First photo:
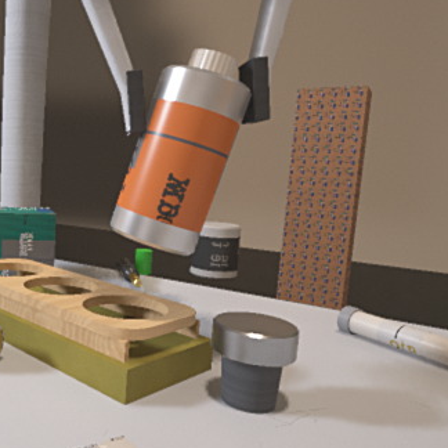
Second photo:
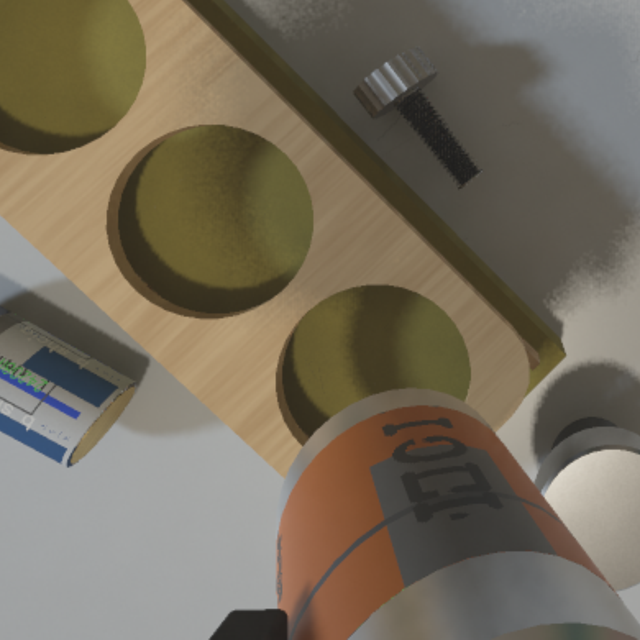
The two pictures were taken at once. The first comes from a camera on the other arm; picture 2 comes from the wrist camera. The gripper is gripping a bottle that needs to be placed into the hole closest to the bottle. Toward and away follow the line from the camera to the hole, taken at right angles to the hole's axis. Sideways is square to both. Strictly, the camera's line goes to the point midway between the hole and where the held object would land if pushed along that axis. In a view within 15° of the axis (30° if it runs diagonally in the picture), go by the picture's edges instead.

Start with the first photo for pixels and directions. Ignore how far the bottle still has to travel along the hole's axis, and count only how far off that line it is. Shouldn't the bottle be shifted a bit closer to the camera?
No

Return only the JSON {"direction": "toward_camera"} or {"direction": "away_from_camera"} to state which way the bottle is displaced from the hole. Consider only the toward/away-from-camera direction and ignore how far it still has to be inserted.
{"direction": "toward_camera"}

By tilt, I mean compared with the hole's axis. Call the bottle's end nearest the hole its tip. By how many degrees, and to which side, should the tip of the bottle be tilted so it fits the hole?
15° to the right

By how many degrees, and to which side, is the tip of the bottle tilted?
15° to the left
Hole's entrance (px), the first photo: (124, 306)
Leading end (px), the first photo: (150, 240)
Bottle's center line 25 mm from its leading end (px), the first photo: (165, 198)
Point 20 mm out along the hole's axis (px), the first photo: (126, 273)
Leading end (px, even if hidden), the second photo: (396, 496)
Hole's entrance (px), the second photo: (374, 378)
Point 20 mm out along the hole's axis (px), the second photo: (362, 404)
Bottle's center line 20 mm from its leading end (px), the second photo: (412, 541)
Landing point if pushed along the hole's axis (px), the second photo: (416, 424)
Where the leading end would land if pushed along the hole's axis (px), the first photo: (145, 313)

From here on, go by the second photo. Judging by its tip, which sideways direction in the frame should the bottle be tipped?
Right
